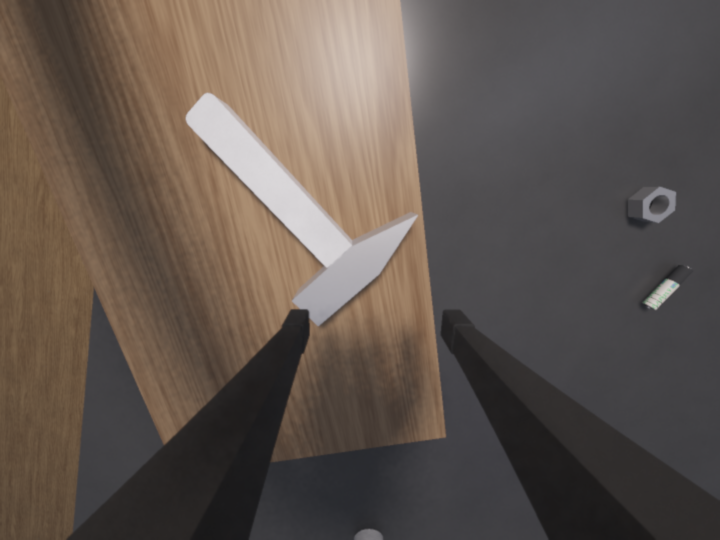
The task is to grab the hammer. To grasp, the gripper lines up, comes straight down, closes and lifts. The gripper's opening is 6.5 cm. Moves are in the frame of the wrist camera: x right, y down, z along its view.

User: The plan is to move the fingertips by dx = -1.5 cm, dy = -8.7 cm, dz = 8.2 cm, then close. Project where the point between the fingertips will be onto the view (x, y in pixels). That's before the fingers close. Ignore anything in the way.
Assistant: (351, 192)

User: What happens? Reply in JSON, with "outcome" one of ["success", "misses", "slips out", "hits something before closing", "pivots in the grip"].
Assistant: {"outcome": "hits something before closing"}

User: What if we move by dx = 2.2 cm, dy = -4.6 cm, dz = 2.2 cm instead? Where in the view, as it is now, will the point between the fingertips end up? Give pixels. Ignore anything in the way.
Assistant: (411, 234)

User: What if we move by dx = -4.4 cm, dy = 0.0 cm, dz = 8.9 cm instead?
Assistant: (315, 302)
